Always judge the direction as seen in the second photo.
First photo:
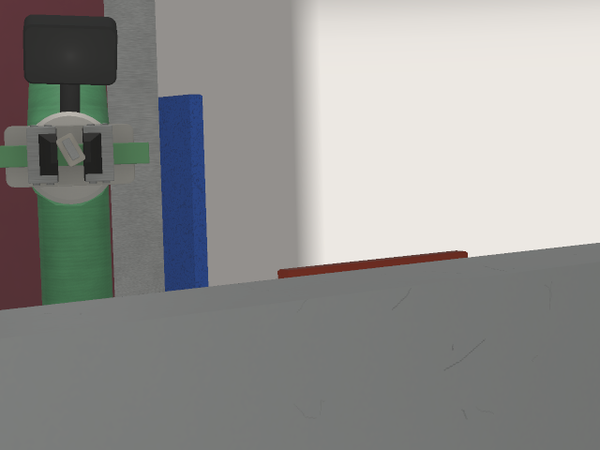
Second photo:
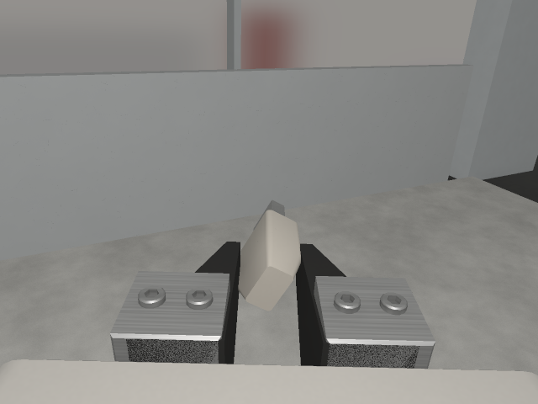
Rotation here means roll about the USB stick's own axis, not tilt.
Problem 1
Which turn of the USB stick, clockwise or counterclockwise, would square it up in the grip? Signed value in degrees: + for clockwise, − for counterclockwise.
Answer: -27
